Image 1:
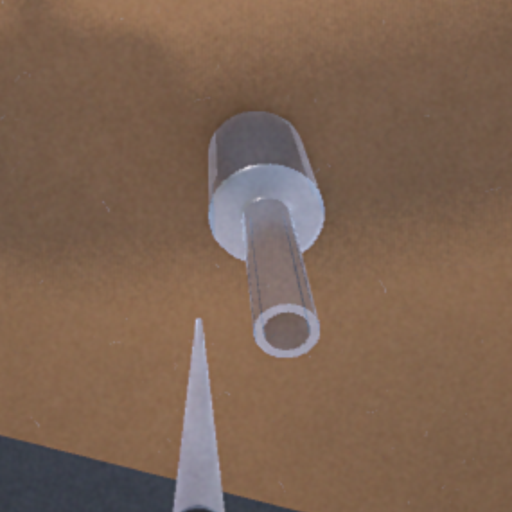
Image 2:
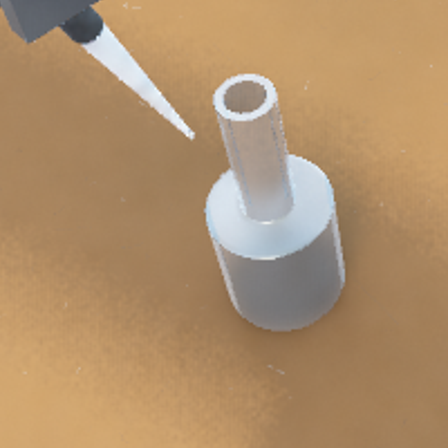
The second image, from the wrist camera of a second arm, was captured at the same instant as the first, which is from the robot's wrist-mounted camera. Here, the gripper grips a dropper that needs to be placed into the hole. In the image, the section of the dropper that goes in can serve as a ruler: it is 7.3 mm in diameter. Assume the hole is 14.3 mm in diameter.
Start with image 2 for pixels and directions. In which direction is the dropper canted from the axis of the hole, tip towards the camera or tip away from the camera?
away
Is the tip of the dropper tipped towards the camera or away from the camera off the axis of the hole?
away
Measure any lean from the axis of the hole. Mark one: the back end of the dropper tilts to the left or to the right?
left
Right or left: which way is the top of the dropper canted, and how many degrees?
Left, 16 degrees
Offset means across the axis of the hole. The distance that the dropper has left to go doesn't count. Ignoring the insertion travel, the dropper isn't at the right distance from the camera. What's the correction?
Move it farther from the camera.
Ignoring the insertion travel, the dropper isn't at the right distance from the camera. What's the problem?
It's too close to the camera.
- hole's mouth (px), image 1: (286,331)
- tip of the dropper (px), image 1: (198,321)
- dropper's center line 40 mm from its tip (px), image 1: (198,449)
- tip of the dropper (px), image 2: (192,137)
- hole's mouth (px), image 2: (244,96)
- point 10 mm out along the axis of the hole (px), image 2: (239,75)
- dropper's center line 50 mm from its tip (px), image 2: (99,41)
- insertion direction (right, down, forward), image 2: [0.06, 0.68, 0.73]
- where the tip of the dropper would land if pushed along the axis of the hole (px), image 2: (213,208)
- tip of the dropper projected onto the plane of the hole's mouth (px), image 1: (200,231)
